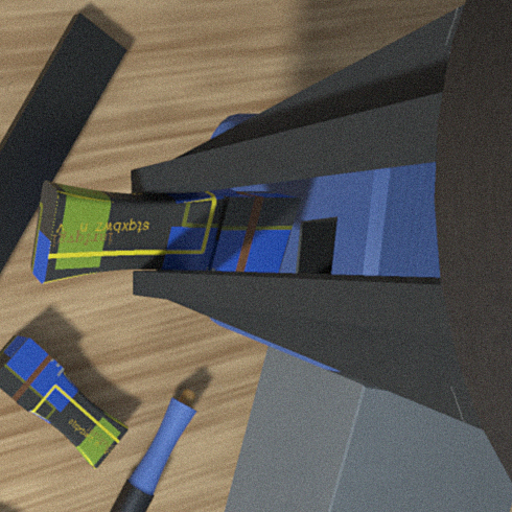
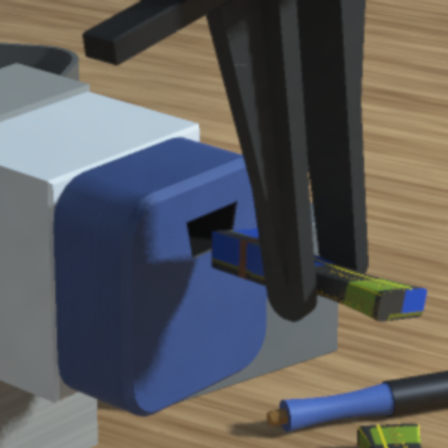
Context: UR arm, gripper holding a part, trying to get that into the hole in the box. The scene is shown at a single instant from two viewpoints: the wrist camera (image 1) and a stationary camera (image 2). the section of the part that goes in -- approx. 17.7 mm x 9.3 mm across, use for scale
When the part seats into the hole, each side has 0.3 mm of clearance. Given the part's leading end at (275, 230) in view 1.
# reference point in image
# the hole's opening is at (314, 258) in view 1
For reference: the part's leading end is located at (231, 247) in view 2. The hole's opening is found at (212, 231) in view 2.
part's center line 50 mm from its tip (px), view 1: (54, 232)
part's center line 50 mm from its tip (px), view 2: (395, 302)
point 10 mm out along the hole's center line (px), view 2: (242, 241)
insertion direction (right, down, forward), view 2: [-0.72, -0.29, 0.63]
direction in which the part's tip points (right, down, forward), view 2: [-0.72, -0.29, 0.63]
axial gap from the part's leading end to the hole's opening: 11.8 mm
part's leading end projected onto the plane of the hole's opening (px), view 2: (195, 235)
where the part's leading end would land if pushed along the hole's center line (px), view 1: (320, 230)

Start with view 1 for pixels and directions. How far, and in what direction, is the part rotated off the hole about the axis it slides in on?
15 degrees clockwise

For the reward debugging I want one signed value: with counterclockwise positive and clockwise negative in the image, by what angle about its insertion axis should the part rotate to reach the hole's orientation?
15°

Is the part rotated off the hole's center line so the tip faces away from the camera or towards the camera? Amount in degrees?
0°

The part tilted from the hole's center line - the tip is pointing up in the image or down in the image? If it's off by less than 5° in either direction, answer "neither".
neither

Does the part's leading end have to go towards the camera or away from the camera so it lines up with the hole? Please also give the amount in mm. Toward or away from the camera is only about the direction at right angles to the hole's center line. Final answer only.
away, 1.8 mm

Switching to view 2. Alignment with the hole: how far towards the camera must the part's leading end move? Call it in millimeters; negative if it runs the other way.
-5.8

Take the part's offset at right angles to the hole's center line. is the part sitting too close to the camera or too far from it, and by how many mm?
too close to the camera, 5.8 mm
